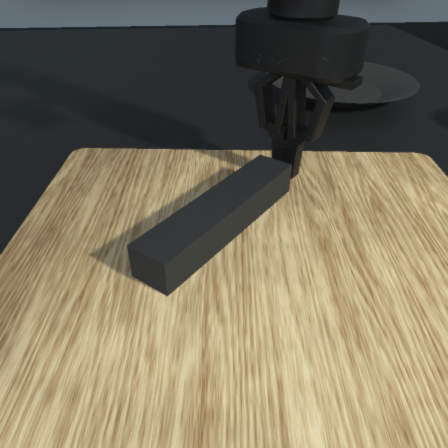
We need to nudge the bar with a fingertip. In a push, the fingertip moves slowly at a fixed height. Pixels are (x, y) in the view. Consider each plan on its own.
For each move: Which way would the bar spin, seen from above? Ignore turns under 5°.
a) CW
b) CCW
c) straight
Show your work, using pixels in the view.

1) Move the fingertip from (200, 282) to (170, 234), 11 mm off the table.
Center of mass: (221, 213)
Looking along the push, its line passes 43 mm left of the center of mass.
Pushing on the left turns it clockwise.
Answer: a

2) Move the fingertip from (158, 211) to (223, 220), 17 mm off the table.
Center of mass: (221, 213)
Looking along the push, its line passes 13 mm right of the center of mass.
Pushing on the right turns it counterclockwise.
Answer: b

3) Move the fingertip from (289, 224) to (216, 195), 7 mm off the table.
Center of mass: (221, 213)
Looking along the push, its line passes 26 mm right of the center of mass.
Pushing on the right turns it counterclockwise.
Answer: b

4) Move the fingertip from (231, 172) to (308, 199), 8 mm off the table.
Center of mass: (221, 213)
Looking along the push, its line passes 65 mm left of the center of mass.
Pushing on the left turns it clockwise.
Answer: a

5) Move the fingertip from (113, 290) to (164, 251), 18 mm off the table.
Center of mass: (221, 213)
The line of the push goes through the center of mass.
That leaves almost no lever to turn it.
Answer: c
